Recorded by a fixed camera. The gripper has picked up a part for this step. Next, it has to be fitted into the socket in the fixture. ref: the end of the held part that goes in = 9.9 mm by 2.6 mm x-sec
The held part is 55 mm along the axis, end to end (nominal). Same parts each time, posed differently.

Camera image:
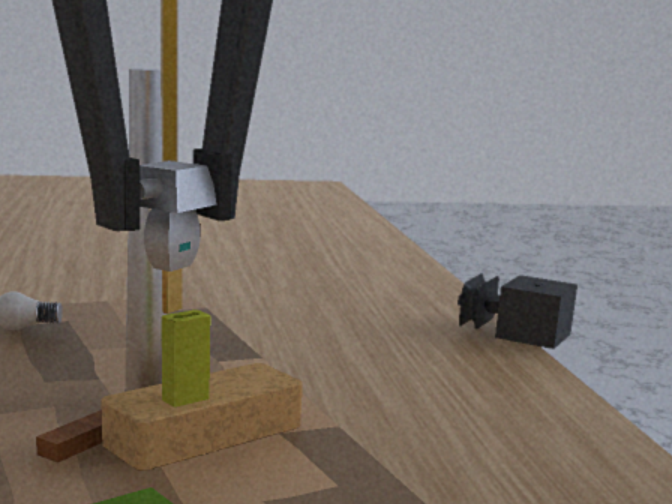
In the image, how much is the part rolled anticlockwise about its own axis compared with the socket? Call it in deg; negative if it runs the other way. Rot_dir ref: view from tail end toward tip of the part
+19

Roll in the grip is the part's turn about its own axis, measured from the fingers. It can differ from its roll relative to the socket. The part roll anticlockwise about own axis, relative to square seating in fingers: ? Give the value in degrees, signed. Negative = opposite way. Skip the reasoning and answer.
+19

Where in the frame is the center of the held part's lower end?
[172, 310]

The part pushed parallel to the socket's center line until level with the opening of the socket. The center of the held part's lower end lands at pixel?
[172, 320]

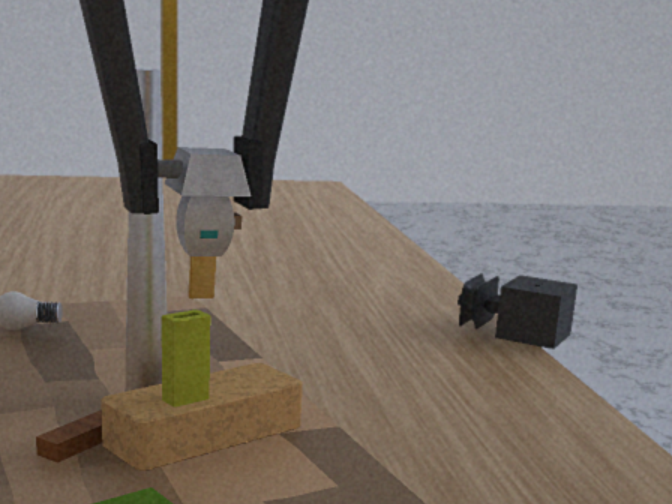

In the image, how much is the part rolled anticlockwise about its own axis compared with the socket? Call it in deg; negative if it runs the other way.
-18

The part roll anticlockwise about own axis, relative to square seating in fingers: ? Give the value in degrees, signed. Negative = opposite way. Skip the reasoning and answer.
0

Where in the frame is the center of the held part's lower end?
[201, 297]

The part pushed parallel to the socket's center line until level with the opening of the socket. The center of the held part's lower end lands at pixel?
[200, 321]

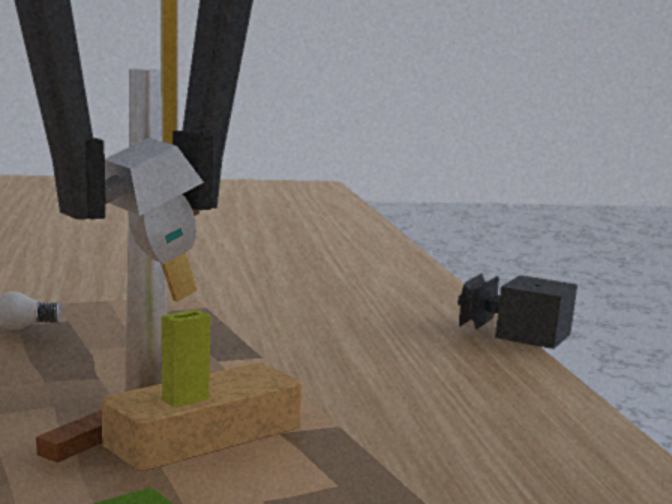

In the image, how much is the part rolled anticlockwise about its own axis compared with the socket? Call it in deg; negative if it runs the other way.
-1

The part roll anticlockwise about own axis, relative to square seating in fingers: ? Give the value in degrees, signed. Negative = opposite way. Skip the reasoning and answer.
+3

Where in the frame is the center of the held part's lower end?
[185, 295]

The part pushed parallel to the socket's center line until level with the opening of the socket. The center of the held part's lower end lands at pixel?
[185, 337]

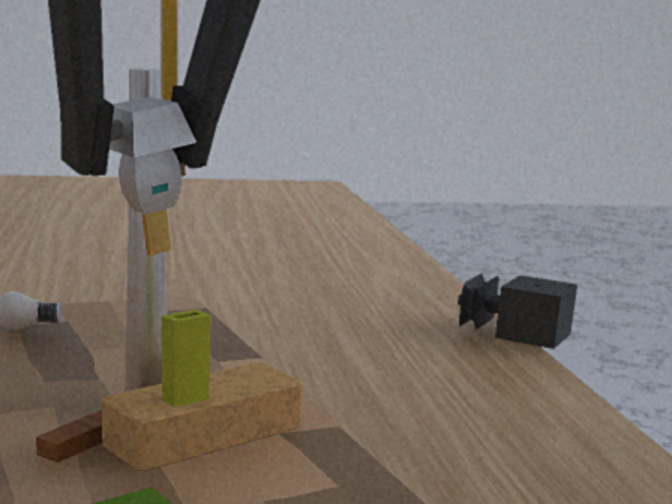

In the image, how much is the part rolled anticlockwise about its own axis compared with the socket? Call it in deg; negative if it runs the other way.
+1

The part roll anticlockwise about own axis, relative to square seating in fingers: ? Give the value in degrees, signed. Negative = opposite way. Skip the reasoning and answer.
0

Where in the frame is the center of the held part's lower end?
[158, 252]

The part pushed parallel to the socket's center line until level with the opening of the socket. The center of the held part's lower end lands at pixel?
[159, 319]

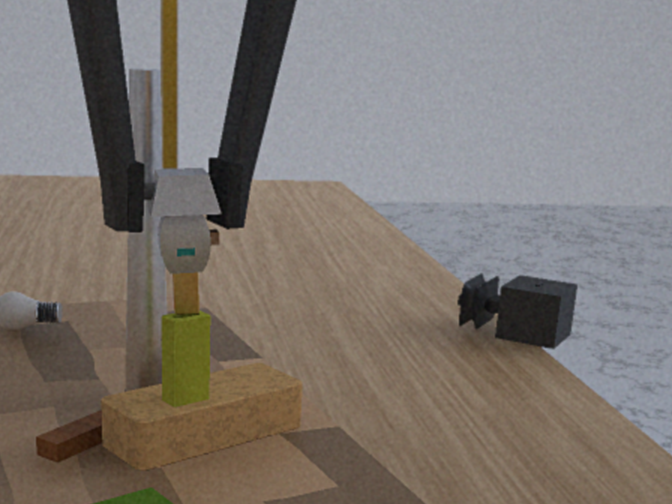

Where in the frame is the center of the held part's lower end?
[187, 312]

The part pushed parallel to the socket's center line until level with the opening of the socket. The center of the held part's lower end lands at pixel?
[187, 313]

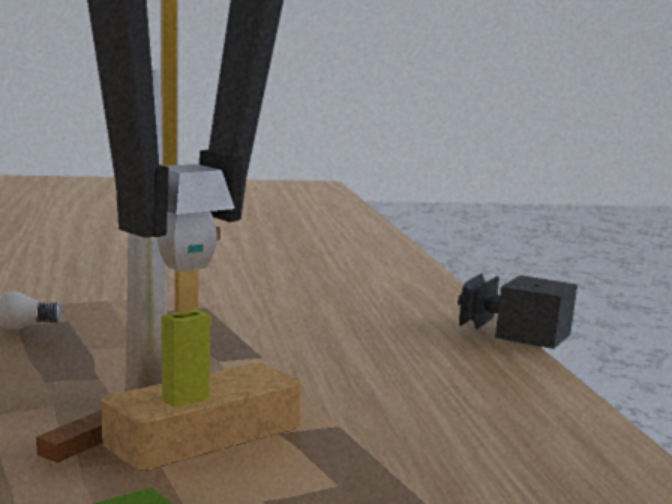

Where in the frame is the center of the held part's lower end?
[186, 310]

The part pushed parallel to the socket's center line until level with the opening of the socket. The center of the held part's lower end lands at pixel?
[186, 315]

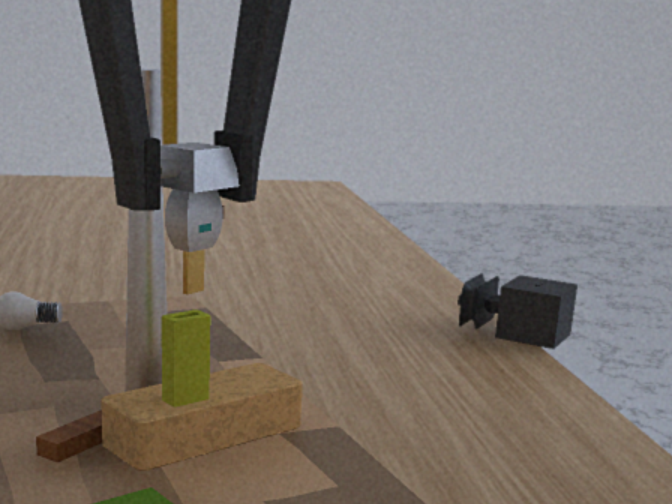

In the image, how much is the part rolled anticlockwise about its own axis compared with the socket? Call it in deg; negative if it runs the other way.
+12

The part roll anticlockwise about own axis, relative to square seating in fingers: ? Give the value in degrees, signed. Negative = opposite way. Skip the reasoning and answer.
+13

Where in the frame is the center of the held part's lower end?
[193, 291]

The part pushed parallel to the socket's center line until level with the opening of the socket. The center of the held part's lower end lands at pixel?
[193, 318]

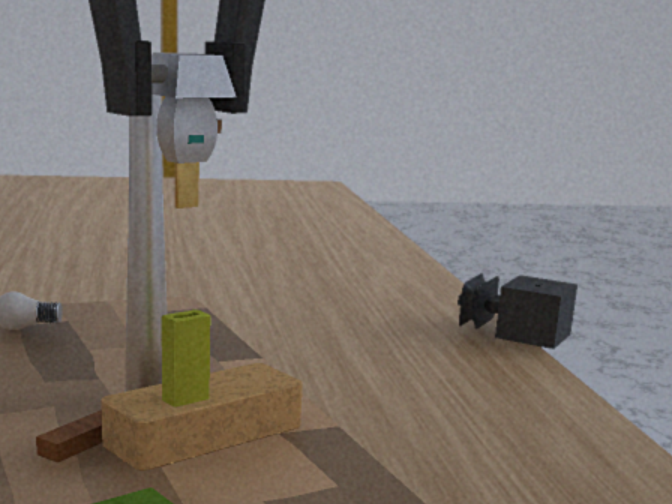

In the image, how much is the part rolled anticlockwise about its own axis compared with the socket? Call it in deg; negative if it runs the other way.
0

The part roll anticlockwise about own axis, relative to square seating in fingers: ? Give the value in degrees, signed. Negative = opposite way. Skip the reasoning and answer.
0

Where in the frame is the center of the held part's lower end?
[186, 207]

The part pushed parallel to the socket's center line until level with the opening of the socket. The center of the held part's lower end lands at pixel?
[186, 315]
